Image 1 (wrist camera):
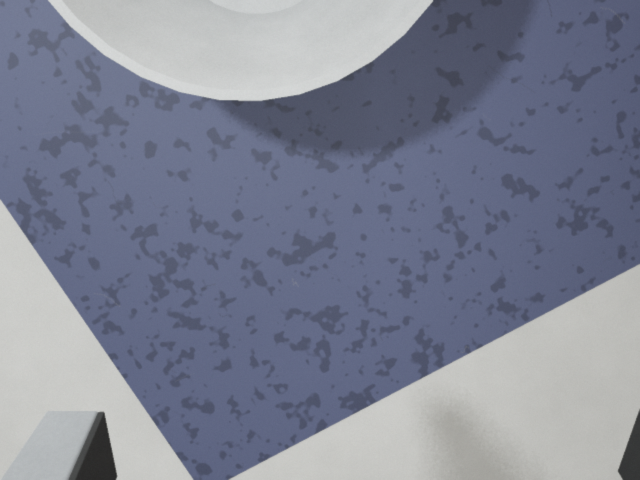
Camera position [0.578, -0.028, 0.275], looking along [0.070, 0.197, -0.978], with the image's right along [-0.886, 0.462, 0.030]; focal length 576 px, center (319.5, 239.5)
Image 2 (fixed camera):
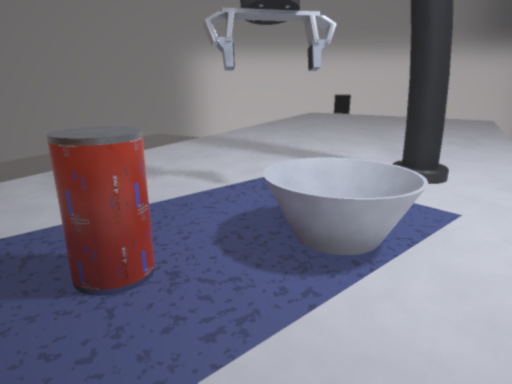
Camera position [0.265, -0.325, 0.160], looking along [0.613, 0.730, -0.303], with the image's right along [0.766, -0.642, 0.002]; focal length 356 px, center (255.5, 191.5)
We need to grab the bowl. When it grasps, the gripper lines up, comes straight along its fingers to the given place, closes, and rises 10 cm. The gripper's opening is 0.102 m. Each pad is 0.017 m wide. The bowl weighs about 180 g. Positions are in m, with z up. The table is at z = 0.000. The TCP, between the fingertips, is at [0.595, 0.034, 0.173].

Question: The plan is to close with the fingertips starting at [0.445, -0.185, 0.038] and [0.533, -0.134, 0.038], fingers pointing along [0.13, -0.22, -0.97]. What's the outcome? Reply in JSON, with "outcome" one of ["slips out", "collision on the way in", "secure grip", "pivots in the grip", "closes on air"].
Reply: {"outcome": "pivots in the grip"}
